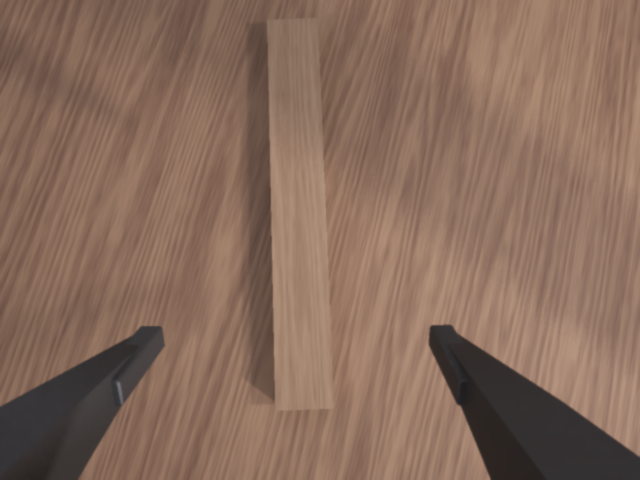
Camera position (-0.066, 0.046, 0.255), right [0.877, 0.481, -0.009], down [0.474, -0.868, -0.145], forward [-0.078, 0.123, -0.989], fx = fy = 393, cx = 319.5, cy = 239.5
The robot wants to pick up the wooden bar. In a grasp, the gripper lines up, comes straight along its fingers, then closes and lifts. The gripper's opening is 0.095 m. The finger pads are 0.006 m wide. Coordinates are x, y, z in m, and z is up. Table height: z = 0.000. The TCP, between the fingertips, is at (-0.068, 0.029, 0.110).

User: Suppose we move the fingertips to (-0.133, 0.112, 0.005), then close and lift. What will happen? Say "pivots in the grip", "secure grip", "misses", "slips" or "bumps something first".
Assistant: secure grip

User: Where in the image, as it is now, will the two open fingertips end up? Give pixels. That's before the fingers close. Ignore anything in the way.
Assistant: (211, 161) and (354, 160)

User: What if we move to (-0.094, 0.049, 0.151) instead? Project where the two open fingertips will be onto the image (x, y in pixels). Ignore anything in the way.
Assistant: (63, 238) and (417, 236)

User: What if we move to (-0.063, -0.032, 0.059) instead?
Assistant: (149, 448) and (351, 448)
